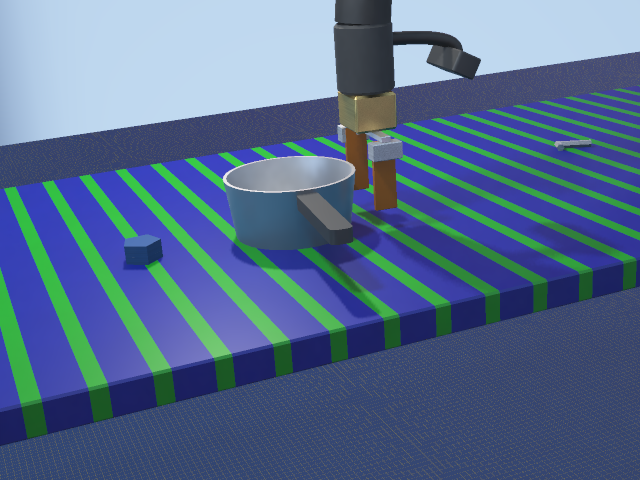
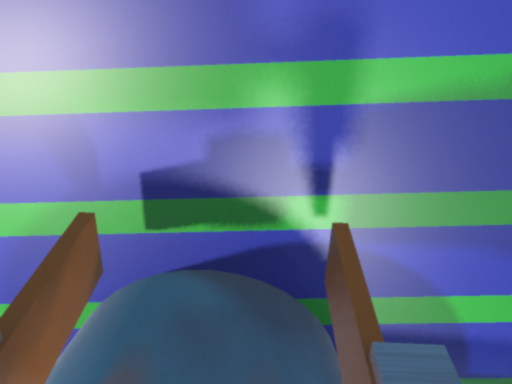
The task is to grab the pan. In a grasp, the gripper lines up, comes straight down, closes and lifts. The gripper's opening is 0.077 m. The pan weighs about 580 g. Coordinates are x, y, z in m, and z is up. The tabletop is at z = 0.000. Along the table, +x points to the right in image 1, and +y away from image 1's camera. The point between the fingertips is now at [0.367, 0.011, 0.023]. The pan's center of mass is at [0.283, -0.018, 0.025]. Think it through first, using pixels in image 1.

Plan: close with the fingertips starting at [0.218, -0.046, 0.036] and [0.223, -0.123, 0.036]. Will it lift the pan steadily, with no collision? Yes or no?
Open fingertips: [229, 212] and [226, 236]
Their height above the table: 0.036 m
Way in: a finger hits the pan at [231, 185].
Answer: No
